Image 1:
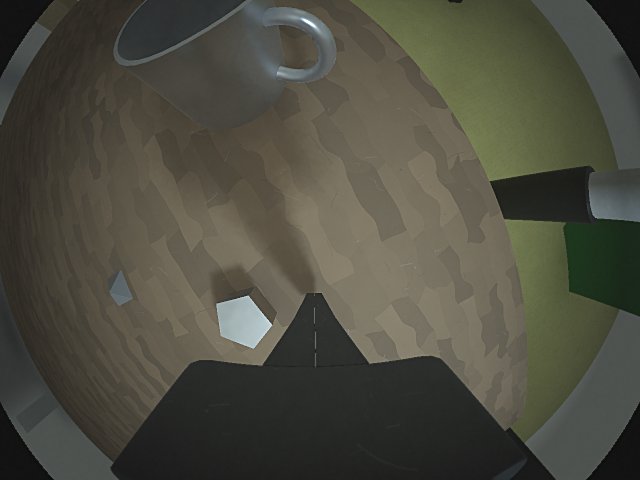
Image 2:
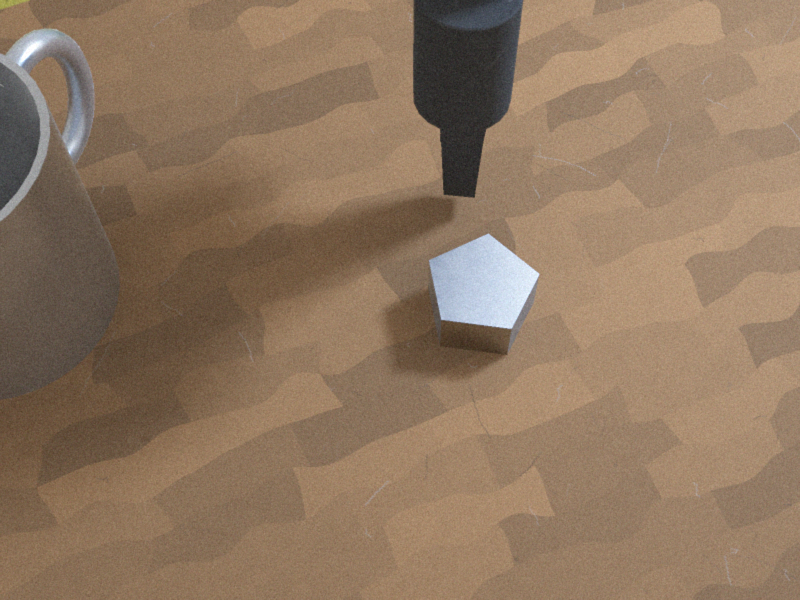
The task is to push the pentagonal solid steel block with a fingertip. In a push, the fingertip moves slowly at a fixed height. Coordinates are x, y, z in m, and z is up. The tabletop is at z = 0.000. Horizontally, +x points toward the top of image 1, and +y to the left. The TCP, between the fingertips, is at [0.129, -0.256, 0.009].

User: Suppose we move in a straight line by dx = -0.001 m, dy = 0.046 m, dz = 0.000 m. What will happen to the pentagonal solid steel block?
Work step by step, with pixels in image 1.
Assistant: The push goes from [314, 300] to [249, 300].
In image 1, it goes mostly left.
The center of mass is at [245, 316].
The push's line passes above the center of mass.
Pushing left, above the center of mass, turns it counterclockwise.
Answer: It slides, and turns counterclockwise by about 20° (seen from above).

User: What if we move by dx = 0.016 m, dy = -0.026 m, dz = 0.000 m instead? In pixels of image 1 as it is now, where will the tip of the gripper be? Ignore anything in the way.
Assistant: [352, 277]
